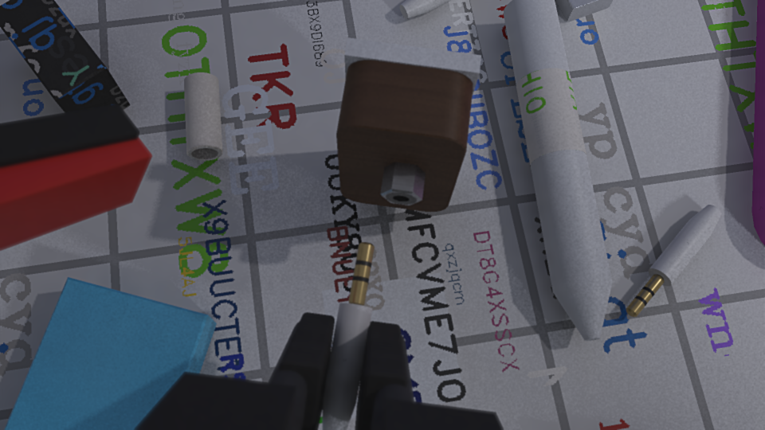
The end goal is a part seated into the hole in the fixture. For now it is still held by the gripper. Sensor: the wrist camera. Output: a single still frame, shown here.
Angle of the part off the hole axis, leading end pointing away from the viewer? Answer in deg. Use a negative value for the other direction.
-6
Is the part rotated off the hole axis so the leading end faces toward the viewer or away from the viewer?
Toward
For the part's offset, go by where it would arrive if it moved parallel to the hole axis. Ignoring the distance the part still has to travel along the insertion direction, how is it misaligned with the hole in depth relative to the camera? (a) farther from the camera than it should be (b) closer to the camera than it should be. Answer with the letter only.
b
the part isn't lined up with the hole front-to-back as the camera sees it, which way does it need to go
back, away from the camera
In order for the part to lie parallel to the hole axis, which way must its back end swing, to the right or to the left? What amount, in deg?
Right, 2°
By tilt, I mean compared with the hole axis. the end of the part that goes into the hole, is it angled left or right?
right
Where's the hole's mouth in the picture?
[401, 198]
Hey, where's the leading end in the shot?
[367, 243]
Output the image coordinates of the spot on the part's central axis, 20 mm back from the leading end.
[351, 333]
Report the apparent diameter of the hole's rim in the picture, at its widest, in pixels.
17 px
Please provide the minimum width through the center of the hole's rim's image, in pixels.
6 px
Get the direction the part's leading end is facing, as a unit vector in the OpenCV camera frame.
[0.17, -0.96, 0.22]
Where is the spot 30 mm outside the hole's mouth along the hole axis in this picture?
[384, 324]
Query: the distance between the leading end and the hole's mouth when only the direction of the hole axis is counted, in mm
14.0 mm
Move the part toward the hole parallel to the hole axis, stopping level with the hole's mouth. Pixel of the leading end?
[375, 184]
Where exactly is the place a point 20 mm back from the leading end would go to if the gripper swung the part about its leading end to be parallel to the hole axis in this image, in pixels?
[354, 333]
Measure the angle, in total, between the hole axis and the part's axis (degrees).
6°
